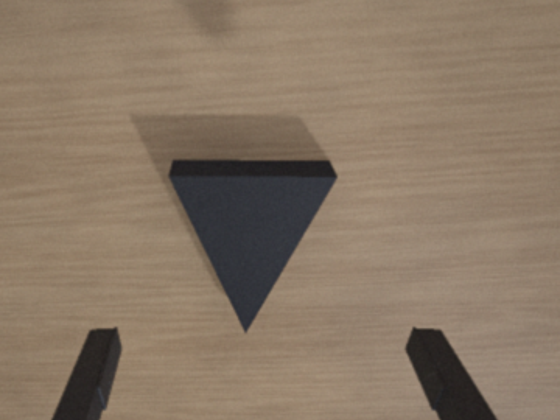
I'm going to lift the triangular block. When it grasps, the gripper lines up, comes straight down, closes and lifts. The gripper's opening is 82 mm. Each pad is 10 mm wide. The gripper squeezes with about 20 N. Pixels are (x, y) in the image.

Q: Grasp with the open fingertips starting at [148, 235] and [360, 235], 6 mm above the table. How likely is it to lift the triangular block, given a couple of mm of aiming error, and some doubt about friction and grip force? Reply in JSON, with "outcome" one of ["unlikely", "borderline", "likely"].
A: {"outcome": "likely"}
